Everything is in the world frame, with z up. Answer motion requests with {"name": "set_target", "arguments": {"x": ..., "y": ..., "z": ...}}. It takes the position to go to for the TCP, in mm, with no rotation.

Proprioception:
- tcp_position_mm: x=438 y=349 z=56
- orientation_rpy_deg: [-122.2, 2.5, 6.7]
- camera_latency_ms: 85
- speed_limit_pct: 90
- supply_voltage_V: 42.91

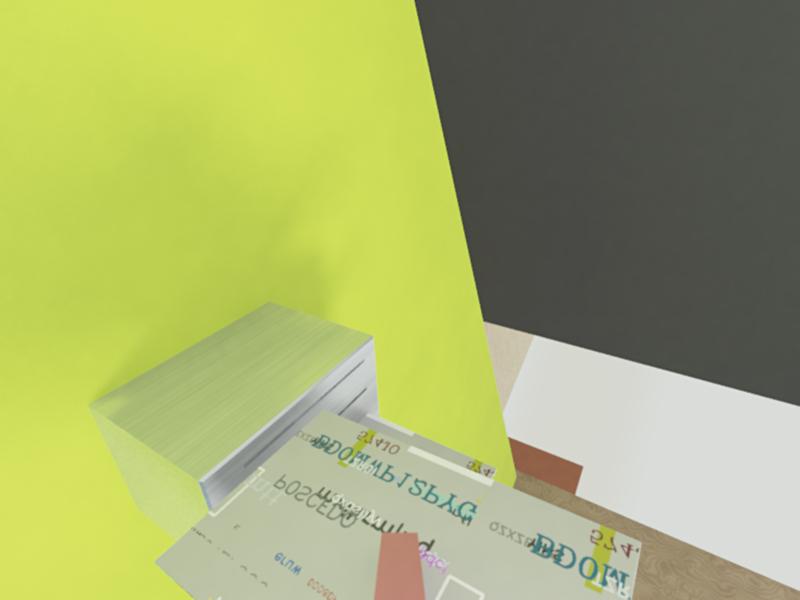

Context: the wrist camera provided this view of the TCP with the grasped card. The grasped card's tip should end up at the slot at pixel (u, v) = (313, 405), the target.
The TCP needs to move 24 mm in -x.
{"name": "set_target", "arguments": {"x": 414, "y": 349, "z": 56}}
